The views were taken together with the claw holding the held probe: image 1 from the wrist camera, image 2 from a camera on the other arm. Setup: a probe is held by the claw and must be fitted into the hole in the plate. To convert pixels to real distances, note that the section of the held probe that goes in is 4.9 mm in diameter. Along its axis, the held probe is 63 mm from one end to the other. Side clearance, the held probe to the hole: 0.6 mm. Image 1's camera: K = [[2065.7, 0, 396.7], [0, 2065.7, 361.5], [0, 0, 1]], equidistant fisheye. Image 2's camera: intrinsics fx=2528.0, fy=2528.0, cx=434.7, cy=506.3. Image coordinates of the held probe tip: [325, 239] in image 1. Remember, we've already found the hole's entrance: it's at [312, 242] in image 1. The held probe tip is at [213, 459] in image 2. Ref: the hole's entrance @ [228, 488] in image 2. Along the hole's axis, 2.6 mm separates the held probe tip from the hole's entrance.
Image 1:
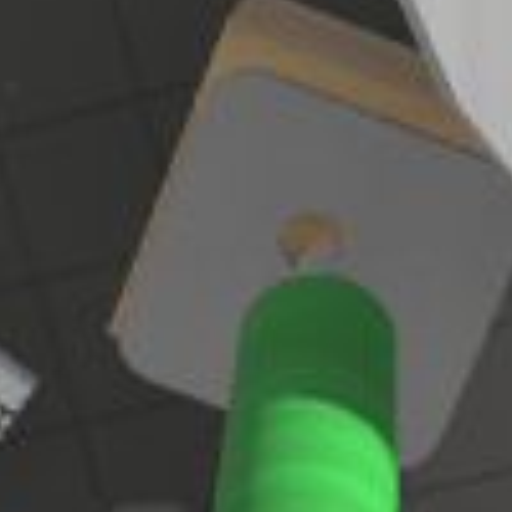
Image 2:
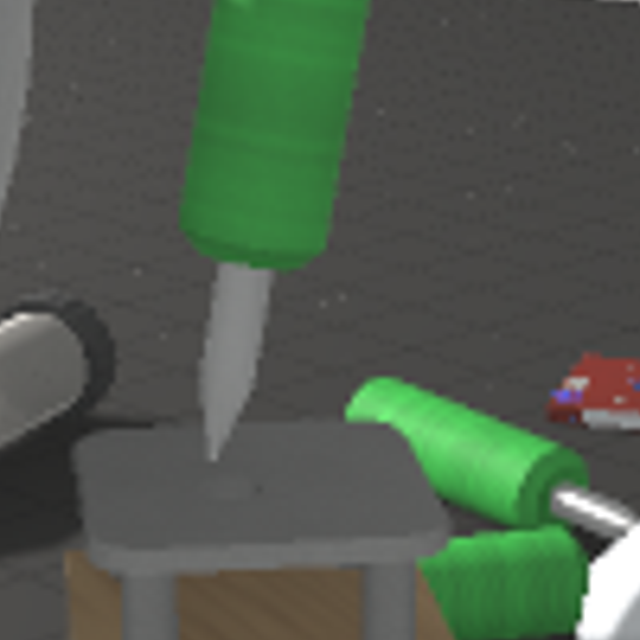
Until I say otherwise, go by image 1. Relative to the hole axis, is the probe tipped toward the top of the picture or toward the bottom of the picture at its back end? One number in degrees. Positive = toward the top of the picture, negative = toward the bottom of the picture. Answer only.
-12

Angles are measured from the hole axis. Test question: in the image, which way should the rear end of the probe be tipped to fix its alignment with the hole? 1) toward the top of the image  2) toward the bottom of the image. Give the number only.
1
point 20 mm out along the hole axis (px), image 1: [301, 295]
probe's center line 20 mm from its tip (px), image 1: [317, 337]
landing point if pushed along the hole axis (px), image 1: [326, 233]
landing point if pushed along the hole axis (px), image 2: [213, 486]

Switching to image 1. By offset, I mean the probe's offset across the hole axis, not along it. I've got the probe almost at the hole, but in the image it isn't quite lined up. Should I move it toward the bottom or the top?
bottom

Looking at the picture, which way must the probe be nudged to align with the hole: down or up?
Down
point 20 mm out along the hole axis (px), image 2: [226, 281]
